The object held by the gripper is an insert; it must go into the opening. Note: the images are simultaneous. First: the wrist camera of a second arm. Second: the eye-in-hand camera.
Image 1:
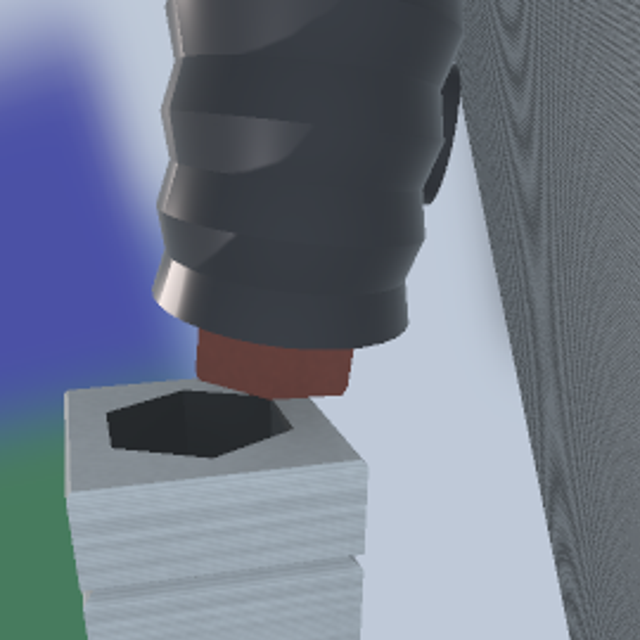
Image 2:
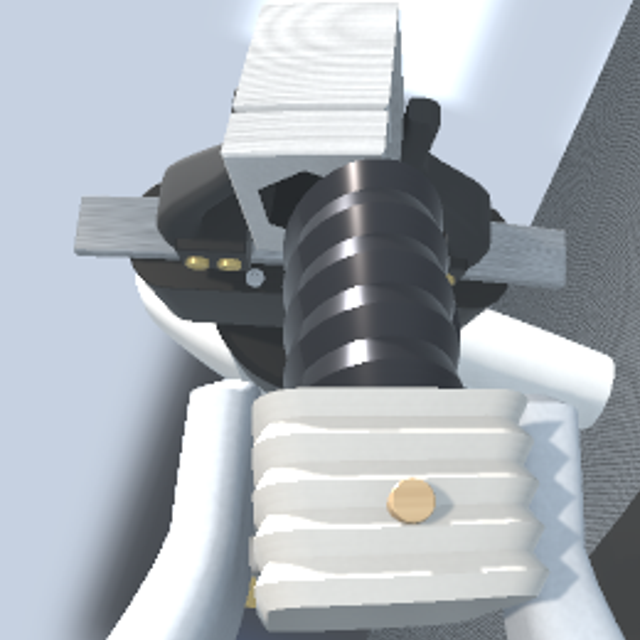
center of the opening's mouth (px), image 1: (196, 420)
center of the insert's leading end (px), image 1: (270, 376)
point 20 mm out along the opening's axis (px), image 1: (178, 150)
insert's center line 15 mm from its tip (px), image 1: (292, 185)
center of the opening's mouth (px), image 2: (313, 207)
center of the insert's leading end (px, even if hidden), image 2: (358, 208)
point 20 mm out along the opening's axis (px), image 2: (295, 332)
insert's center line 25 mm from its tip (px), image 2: (368, 375)
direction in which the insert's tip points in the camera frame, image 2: [-0.06, -0.93, 0.35]
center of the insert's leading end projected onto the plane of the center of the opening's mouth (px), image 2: (360, 195)
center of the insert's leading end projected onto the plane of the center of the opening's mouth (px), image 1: (270, 401)
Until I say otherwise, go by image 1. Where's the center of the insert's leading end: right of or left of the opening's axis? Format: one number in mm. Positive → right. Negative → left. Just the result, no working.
6
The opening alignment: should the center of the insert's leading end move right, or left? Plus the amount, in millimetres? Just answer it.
6 mm left
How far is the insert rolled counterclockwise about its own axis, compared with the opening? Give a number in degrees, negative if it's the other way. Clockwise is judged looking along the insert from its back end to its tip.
-12
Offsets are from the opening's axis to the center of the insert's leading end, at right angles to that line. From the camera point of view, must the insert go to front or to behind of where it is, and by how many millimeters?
To front, 4 mm
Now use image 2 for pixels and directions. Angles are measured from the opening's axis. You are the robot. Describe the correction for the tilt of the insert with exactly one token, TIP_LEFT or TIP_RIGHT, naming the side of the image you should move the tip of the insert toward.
TIP_RIGHT
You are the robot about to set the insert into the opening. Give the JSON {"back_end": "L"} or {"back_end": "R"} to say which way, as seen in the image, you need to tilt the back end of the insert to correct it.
{"back_end": "L"}
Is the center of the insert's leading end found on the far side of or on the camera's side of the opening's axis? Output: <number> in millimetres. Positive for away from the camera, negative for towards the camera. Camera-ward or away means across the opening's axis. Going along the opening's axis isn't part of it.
-4
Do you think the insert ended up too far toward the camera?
Yes
